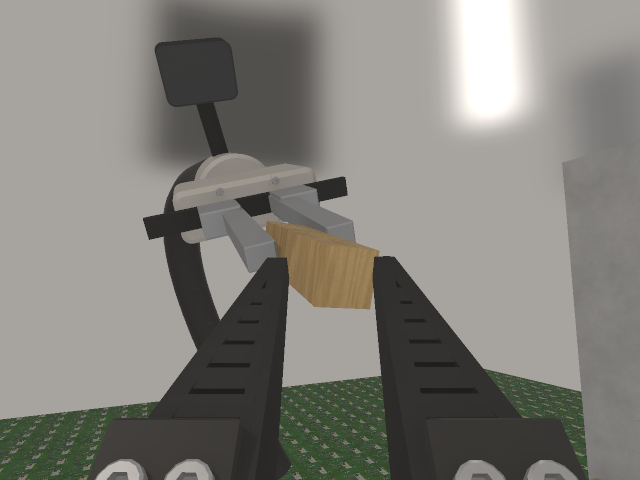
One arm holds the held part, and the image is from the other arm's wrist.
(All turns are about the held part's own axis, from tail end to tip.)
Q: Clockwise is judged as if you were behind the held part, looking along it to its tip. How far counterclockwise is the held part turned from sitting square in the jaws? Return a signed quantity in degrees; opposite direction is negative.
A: 20

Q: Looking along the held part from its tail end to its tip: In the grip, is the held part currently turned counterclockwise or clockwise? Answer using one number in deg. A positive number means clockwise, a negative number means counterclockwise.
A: -20

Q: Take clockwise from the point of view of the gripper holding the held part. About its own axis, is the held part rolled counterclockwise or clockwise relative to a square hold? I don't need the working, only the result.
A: counterclockwise

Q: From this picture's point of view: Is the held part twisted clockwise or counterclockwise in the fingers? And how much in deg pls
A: clockwise, 20°
